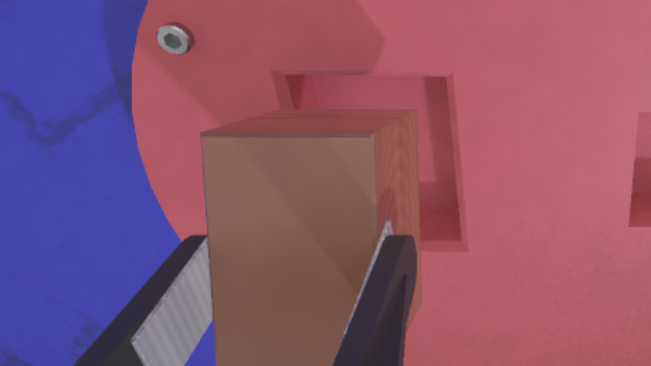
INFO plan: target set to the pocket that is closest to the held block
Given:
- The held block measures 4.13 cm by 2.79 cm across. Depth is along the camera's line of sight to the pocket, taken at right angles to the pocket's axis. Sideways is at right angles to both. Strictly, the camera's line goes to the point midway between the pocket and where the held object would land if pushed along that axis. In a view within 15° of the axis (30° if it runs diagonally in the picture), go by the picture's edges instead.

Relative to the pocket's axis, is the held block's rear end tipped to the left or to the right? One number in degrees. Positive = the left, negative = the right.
11
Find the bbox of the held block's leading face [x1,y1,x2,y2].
[285, 111, 419, 298]
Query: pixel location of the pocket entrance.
(378,169)
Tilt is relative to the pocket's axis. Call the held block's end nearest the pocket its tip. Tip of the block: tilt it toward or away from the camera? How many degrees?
Toward, 21°
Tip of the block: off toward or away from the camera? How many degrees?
Away, 21°
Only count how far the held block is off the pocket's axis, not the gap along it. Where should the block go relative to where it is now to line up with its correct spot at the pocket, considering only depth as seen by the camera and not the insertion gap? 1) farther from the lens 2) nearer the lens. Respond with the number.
1
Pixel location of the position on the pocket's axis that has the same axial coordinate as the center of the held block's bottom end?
(354,223)
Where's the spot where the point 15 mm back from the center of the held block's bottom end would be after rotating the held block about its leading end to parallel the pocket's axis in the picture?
(329,259)
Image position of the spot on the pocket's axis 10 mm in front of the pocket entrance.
(367,196)
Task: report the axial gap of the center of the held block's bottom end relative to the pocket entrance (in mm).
18.9
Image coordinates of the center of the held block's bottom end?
(353,206)
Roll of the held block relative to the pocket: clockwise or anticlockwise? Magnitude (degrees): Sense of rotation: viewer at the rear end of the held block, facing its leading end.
1 deg anticlockwise
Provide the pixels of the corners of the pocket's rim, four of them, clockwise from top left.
(281,78), (444,80), (460,246), (323,244)
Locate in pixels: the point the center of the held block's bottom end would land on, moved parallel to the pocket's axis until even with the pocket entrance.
(378,153)
